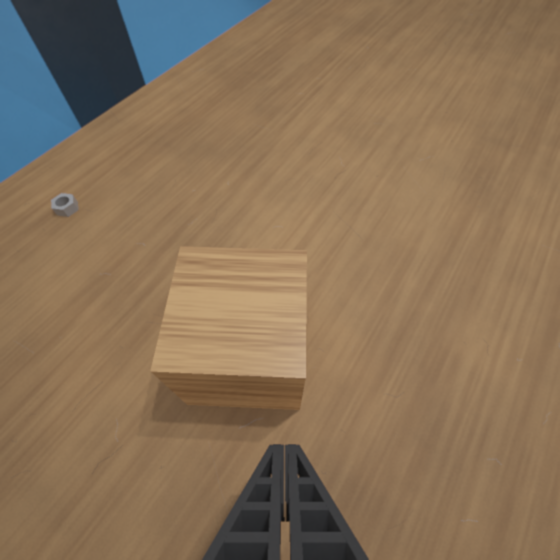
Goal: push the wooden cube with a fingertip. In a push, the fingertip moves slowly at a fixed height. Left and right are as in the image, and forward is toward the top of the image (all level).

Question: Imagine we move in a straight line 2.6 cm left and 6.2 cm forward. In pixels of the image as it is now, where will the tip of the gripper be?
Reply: (230, 307)

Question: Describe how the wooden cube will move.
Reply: It slides along with almost no turn.

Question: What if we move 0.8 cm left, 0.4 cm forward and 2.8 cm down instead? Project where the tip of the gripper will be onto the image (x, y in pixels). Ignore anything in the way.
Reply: (266, 448)

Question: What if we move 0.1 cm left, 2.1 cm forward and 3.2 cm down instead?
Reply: (283, 412)

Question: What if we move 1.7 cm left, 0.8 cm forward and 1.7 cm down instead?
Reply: (244, 435)

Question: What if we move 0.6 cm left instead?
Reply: (268, 452)

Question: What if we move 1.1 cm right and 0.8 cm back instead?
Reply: (314, 475)

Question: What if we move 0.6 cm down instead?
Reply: (284, 453)

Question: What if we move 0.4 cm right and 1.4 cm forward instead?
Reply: (294, 414)
